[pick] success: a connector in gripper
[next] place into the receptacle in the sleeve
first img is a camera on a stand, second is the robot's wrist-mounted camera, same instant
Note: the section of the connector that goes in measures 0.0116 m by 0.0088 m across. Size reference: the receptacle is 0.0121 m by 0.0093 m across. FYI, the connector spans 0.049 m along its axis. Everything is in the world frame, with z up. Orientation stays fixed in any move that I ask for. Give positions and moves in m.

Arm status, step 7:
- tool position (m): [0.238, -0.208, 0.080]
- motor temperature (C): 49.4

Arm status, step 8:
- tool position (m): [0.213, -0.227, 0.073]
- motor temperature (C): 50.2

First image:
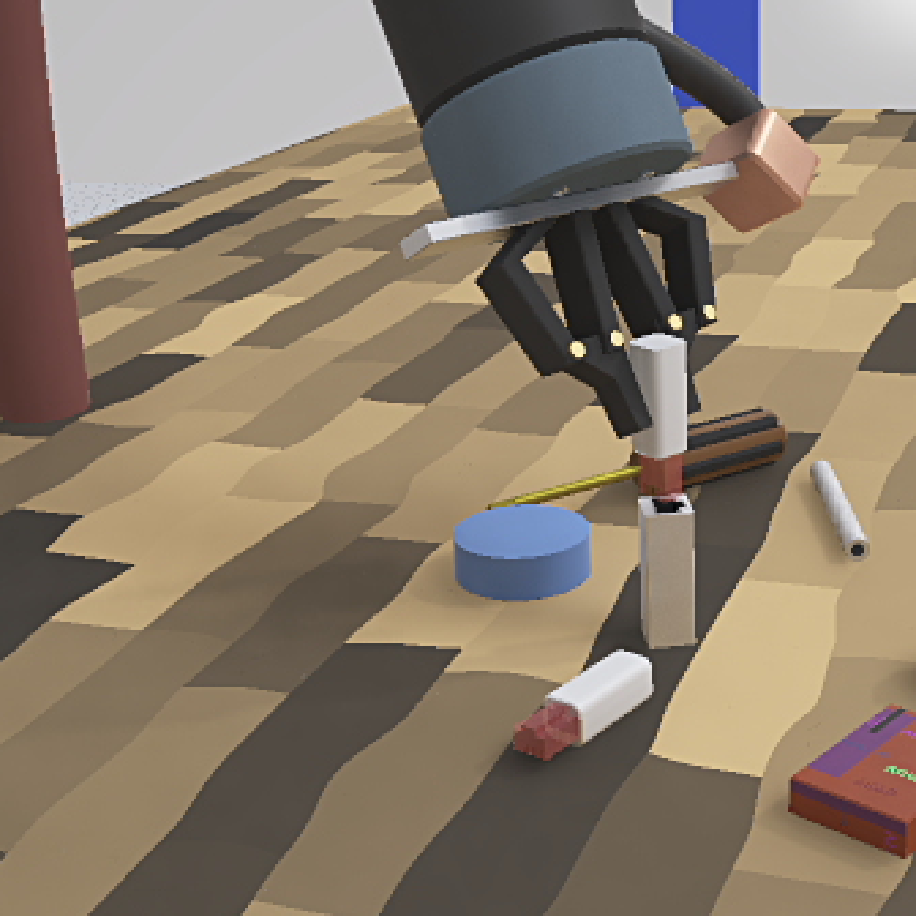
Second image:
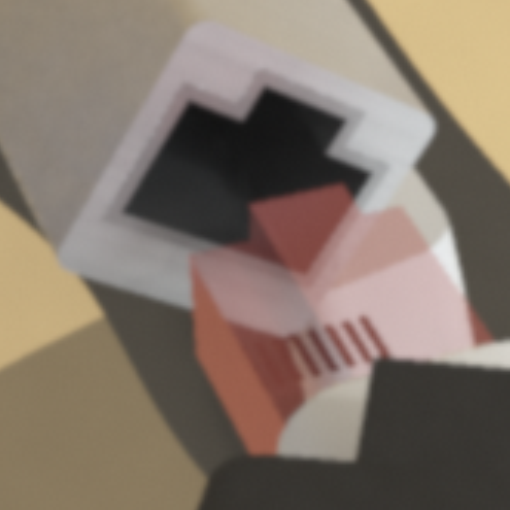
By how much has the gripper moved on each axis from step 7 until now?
[-0.025, -0.019, -0.007]
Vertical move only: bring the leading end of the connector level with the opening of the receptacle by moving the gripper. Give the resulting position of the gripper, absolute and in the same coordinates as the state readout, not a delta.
[0.213, -0.227, 0.069]
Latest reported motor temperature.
50.2 C
